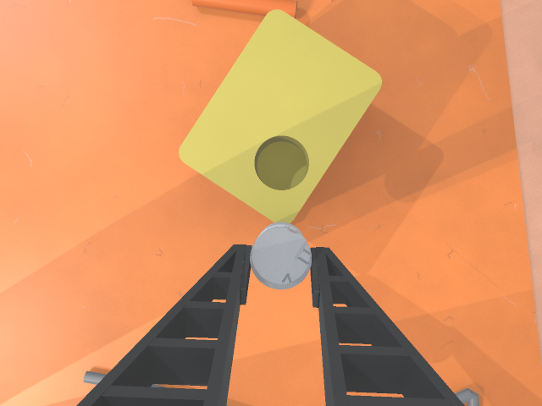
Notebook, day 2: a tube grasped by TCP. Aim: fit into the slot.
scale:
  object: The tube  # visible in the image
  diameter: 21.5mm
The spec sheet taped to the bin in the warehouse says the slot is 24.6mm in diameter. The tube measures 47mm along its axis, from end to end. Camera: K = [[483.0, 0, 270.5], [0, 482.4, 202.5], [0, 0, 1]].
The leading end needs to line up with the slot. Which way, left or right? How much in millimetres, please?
Right, 0.2 mm
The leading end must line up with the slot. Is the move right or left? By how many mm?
Right, 0.2 mm
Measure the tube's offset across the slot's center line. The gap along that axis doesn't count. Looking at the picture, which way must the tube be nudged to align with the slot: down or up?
Up
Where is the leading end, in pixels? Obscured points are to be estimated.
[281, 245]
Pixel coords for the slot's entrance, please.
[281, 162]
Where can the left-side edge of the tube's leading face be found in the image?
[259, 245]
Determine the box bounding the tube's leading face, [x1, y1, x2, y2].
[259, 224, 302, 267]
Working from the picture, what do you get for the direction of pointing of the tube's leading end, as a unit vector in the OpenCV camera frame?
[0.02, 0.00, 1.00]
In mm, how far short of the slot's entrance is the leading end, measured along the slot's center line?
Unclear when looking along the axis: roughly 0 to 6 mm. A side view would settle it.
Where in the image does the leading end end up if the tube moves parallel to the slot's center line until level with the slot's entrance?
[281, 245]
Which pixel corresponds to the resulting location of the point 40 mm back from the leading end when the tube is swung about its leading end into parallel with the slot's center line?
[280, 256]
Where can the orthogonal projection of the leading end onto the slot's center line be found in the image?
[281, 162]
